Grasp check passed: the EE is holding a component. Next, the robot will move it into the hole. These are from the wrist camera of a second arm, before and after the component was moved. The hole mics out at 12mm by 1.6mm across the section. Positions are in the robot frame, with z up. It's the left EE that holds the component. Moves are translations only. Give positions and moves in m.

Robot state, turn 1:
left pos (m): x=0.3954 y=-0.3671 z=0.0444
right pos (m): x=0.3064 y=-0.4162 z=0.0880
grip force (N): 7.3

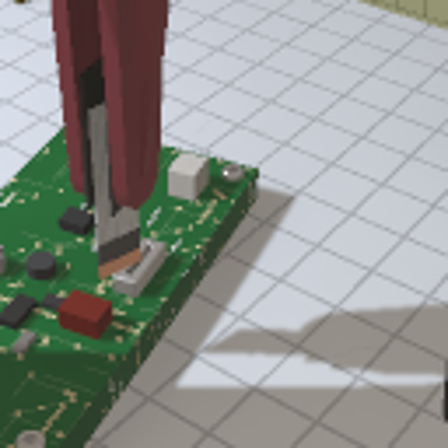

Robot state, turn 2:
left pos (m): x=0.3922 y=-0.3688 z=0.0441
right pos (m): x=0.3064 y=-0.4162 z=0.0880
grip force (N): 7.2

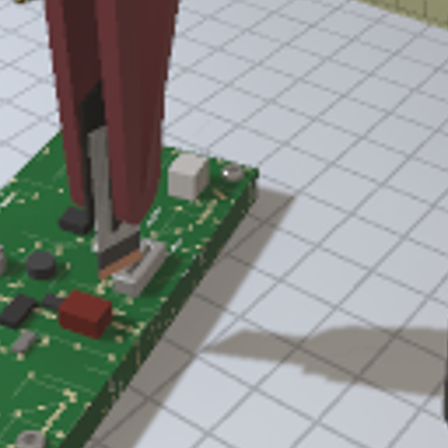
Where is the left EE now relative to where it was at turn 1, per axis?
x=-0.0032 y=-0.0017 z=-0.0003
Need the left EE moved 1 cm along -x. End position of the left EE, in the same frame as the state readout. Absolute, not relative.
x=0.3822 y=-0.3688 z=0.0441
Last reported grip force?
7.2 N
